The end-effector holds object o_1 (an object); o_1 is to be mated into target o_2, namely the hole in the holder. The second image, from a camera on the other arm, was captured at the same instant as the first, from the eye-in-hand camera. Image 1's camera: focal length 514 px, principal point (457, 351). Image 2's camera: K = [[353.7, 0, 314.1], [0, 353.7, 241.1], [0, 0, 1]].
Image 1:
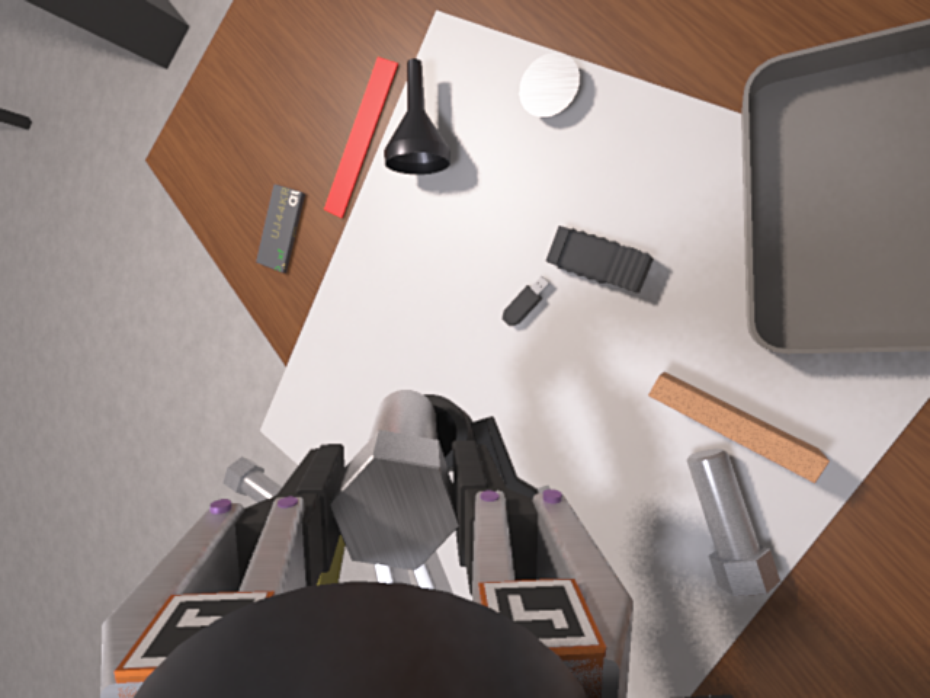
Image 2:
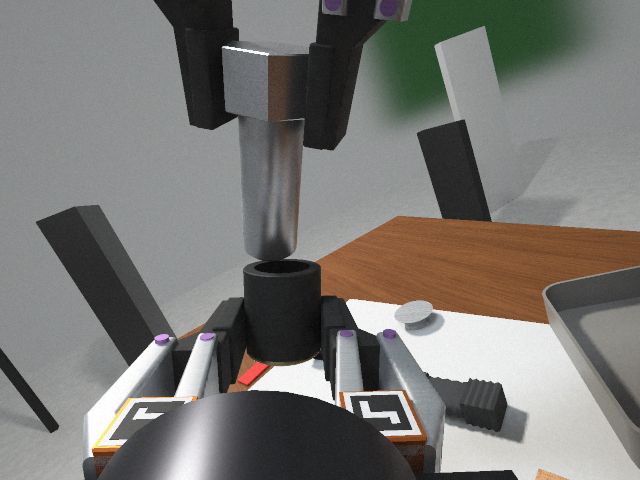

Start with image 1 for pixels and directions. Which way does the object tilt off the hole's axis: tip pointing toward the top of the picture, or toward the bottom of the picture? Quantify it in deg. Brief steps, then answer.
Tip at (406, 416)
50 mm back along its center line: (400, 464)
If it were straight, that would be at (369, 403)
The difference has a component of 60.0 px toward the bottom of the picture
At about 3.07 px/mm, that's 60.0 / 3.07 = 19.5 mm
Its rear end leans asin(19.5 / 50) = 23° that way, so its tip points toward the top of the picture
Answer: Up, 23°

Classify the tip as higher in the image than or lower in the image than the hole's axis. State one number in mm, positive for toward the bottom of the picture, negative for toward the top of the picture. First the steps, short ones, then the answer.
Tip at (406, 416), hole at (428, 433)
Gap along the axis ≈ 6.9 mm
Pushed straight in, it lands at (409, 417)
Its miss has a component of 16.0 px toward the top of the picture
Scale that way ≈ 2.32 px/mm
Offset = 16.0 / 2.32 = 6.9 mm
Answer: -6.9

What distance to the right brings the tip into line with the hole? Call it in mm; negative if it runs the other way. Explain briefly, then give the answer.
Tip at (406, 416), hole at (428, 433)
Gap along the axis ≈ 6.9 mm
Pushed straight in, it lands at (409, 417)
Its miss has a component of 18.9 px to the left
Scale that way ≈ 2.25 px/mm
Offset = 18.9 / 2.25 = 8.4 mm
Answer: 8.4

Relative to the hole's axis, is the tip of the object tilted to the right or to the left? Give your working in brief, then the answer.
Tip at (406, 416)
50 mm back along its center line: (400, 464)
If it were straight, that would be at (369, 403)
The difference has a component of 28.3 px to the right
At about 2.94 px/mm, that's 28.3 / 2.94 = 9.6 mm
Its rear end leans asin(9.6 / 50) = 11° that way, so its tip points to the left
Answer: Left
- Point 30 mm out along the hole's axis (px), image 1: (412, 429)
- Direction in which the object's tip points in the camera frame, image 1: [-0.06, -0.19, 0.98]
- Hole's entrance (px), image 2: (282, 266)
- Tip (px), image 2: (270, 248)
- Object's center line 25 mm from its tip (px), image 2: (270, 200)
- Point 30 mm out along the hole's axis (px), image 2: (280, 199)
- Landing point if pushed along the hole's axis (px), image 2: (270, 262)
